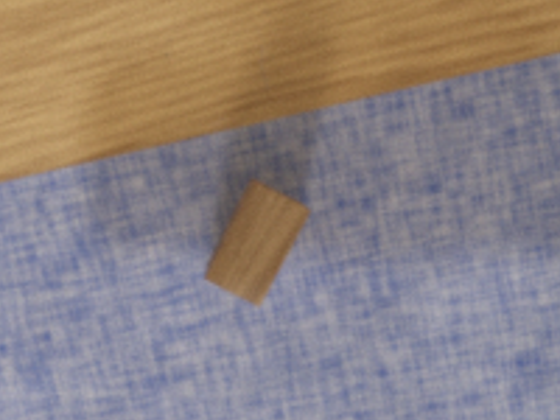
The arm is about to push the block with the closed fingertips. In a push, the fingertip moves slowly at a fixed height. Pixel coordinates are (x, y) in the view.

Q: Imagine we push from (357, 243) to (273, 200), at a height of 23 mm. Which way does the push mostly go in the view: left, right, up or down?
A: left

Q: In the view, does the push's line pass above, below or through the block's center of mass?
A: Above it

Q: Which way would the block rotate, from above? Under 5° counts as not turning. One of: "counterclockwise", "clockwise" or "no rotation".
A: counterclockwise
